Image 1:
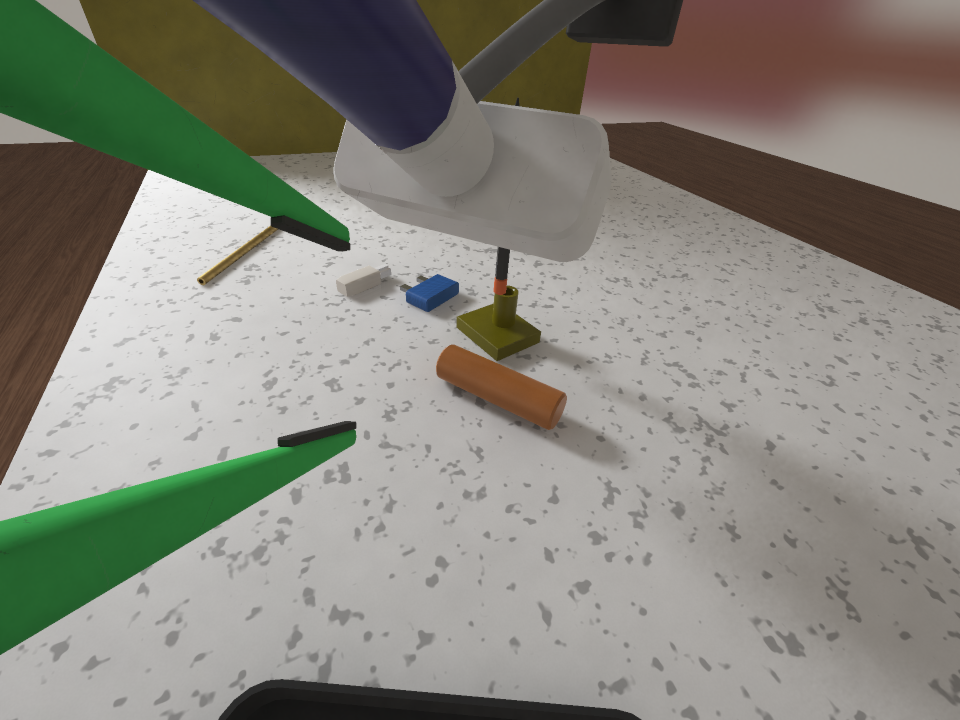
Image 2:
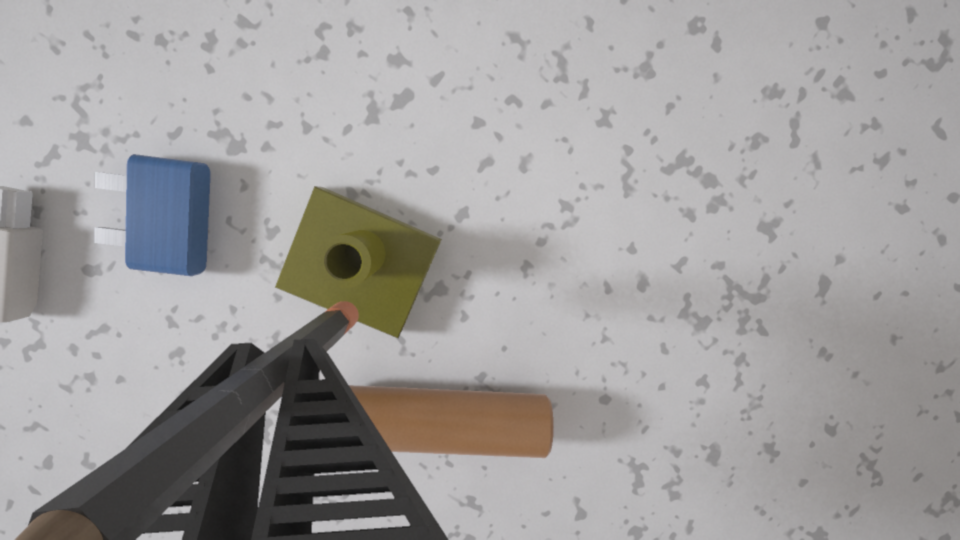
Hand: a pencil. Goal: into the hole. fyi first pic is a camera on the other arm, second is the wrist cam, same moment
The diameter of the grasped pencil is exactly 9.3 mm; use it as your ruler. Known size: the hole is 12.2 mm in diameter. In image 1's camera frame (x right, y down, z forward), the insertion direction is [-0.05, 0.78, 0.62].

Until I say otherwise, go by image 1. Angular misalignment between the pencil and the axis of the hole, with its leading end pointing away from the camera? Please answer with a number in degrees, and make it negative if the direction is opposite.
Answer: -1.1
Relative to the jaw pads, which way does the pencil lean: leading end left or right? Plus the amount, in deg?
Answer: right, 0.3°
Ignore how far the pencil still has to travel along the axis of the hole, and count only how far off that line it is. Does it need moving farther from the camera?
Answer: Yes.
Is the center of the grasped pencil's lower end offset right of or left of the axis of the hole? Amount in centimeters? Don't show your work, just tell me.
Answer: left, 0.5 cm
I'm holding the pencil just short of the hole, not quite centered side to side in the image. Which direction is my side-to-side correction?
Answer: Rightward.
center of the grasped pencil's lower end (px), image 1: (499, 292)
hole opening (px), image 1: (506, 291)
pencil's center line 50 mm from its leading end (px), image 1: (505, 226)
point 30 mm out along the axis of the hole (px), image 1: (510, 255)
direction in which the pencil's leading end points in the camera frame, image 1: [-0.06, 0.79, 0.61]
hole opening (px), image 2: (343, 261)
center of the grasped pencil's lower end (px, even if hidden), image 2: (345, 314)
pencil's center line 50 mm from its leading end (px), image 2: (285, 363)
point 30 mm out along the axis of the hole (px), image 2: (315, 275)
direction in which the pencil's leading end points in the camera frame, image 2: [-0.02, -0.13, 0.99]
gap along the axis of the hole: 0.7 cm
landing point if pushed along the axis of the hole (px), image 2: (350, 309)
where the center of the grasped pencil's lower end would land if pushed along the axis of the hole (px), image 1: (498, 301)
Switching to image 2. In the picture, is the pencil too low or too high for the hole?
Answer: It's too low in the picture.
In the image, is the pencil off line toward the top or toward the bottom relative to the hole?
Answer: Toward the bottom
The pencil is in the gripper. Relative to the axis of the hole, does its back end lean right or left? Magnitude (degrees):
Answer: left, 0.3°
